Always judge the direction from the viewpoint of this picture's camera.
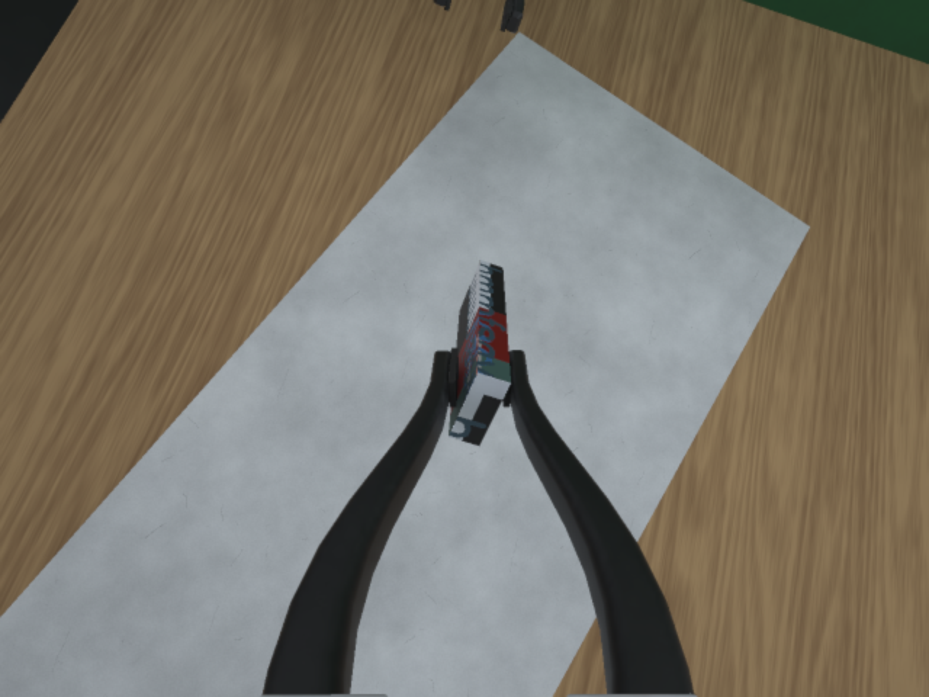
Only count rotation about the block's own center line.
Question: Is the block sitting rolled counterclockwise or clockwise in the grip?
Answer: clockwise
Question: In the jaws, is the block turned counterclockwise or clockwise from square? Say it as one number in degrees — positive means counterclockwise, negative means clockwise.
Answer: -21.1
